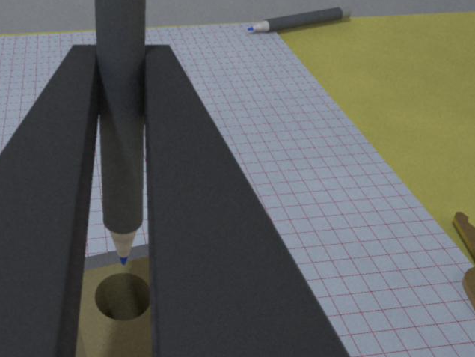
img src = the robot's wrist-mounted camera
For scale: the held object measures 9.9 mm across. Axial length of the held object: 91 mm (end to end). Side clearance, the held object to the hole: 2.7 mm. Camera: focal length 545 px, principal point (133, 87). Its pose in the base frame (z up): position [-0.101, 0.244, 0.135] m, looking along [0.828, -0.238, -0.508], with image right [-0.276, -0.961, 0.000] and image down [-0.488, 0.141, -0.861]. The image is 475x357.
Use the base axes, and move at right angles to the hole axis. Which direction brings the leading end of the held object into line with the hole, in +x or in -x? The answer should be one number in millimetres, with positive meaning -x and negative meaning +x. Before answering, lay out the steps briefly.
Move right ≈ -0.2 mm, along [-0.25, -0.97, 0.00]
Move away from the camera ≈ -2.0 mm, along [0.97, -0.25, 0.00]
x: -0.2 × -0.25 + -2.0 × 0.97 = -1.9 mm
=> 1.9
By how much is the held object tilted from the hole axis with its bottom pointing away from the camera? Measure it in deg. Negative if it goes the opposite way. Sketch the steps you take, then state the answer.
If it were straight, the held object would be seen about 42° from end-on
It's seen about 42° from end-on
Its rear end leans 42 - 42 = 0°
=> 0
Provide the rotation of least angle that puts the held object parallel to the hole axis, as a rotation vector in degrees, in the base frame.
[0, 0, 0]
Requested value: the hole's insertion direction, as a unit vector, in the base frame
[0.00, 0.00, -1.00]
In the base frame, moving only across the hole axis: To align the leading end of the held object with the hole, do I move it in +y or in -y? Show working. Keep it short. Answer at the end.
Move right ≈ -0.2 mm, along [-0.25, -0.97, 0.00]
Move away from the camera ≈ -2.0 mm, along [0.97, -0.25, 0.00]
y: -0.2 × -0.97 + -2.0 × -0.25 = 0.7 mm
=> +y
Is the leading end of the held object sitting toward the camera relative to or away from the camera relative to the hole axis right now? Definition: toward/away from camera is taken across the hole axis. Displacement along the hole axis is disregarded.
away
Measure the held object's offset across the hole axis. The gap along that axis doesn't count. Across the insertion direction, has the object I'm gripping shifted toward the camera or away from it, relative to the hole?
It has shifted away from the camera.
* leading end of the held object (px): (123, 263)
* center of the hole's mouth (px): (123, 295)
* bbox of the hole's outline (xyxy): [94, 273, 151, 320]
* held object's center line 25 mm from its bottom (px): (122, 190)
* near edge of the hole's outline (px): (123, 320)
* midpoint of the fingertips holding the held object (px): (121, 72)
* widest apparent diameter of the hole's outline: 57 px
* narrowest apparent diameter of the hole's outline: 47 px
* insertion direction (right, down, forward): [0.00, 0.86, 0.51]
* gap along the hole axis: 9.9 mm
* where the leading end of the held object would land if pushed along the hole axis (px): (123, 289)
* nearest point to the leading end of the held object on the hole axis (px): (122, 270)
